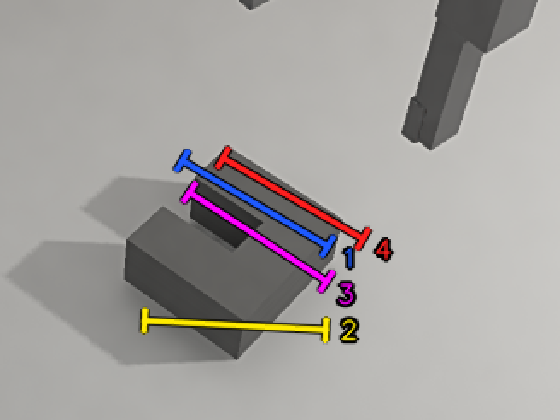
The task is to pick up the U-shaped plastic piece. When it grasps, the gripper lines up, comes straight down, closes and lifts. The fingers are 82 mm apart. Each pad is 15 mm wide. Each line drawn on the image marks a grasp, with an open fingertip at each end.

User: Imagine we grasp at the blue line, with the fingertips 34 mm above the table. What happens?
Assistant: The fingers miss it, and close on air.
